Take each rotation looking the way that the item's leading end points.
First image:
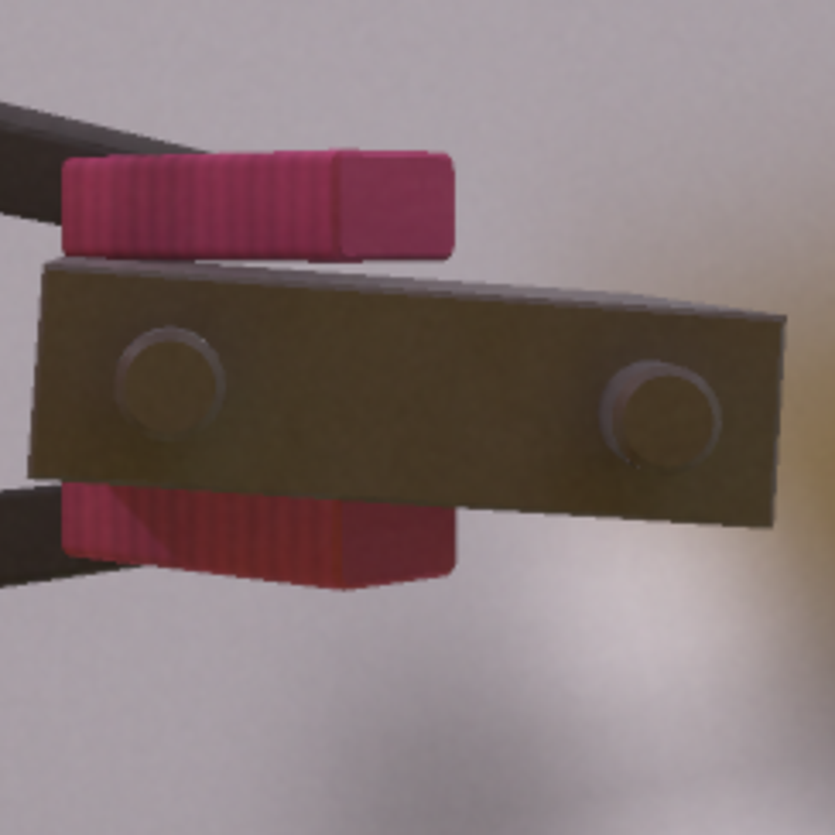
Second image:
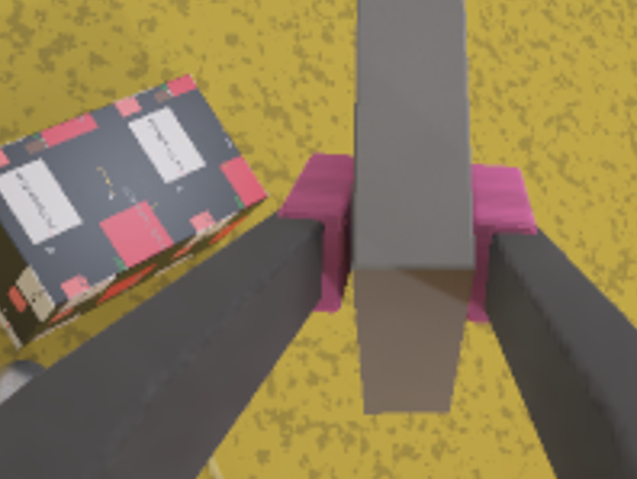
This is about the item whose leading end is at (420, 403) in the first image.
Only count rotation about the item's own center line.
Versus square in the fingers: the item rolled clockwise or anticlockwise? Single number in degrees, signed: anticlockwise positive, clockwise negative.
+4
